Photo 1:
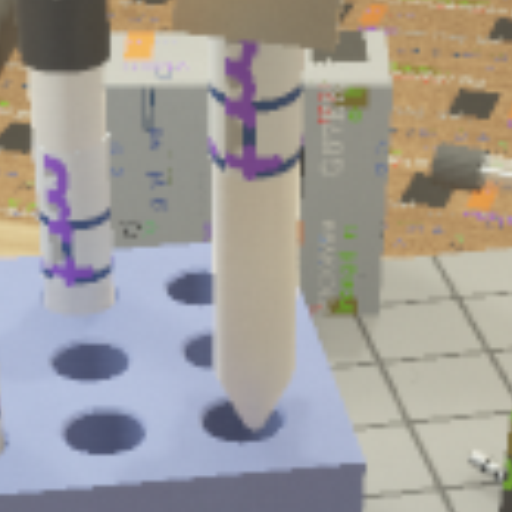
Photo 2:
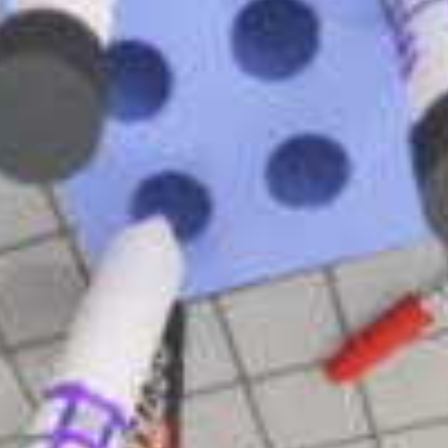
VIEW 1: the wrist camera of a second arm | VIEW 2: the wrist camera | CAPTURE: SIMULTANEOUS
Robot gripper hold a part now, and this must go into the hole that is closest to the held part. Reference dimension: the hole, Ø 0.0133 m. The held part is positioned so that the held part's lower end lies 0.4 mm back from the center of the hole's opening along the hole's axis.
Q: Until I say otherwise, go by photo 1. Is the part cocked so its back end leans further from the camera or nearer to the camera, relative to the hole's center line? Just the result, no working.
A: Nearer
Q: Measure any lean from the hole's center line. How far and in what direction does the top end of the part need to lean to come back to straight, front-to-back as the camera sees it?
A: 10° away from the camera
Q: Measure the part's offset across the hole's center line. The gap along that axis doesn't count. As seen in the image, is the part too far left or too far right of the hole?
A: Too far right
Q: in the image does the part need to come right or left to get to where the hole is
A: left
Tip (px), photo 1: (254, 422)
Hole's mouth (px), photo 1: (242, 418)
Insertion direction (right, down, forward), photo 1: [0.02, 0.75, 0.66]
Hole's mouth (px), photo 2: (170, 211)
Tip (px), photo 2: (159, 224)
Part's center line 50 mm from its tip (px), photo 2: (84, 413)
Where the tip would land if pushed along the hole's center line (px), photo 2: (159, 222)
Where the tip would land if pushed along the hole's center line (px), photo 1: (254, 425)
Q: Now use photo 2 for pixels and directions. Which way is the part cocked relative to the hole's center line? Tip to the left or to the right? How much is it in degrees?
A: Right, 10 degrees
